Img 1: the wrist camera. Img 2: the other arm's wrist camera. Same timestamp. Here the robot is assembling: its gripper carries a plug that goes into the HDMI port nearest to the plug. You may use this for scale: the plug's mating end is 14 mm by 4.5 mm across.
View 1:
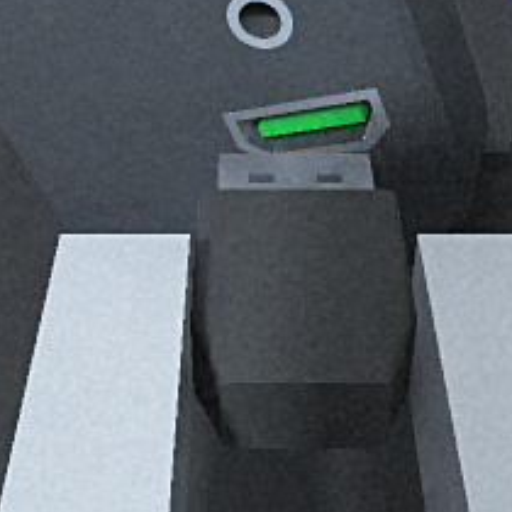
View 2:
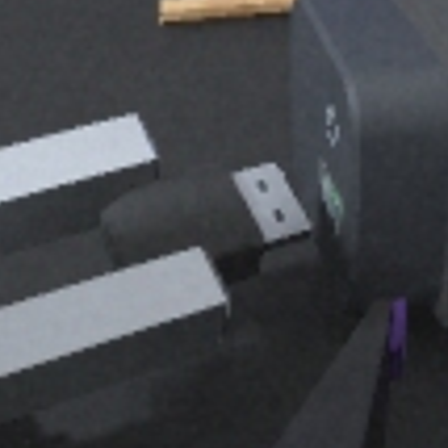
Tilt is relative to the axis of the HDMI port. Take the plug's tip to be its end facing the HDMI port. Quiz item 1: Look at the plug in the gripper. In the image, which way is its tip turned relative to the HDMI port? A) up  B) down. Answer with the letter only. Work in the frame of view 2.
A

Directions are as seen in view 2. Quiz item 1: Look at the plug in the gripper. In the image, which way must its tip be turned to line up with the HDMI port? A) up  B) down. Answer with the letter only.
B

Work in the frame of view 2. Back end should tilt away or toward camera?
away

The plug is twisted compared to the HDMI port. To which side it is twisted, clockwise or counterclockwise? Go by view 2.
Clockwise

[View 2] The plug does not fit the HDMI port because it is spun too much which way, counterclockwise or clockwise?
clockwise
